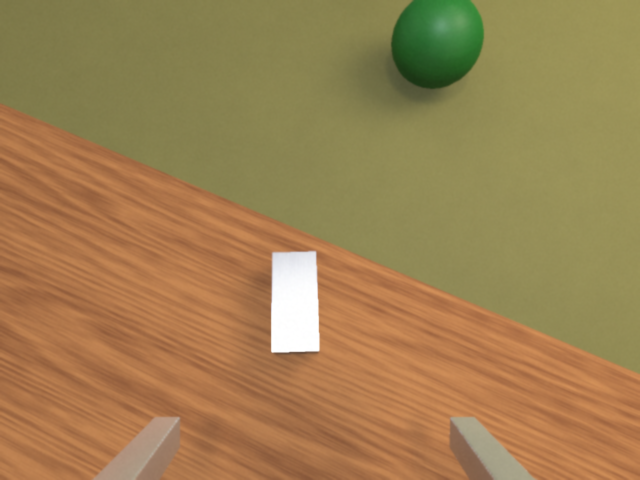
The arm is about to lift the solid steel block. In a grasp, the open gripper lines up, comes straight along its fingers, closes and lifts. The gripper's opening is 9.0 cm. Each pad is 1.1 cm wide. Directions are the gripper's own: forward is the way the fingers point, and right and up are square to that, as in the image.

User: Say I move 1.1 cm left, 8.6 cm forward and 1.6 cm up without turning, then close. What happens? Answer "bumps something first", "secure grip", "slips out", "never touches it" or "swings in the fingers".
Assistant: secure grip
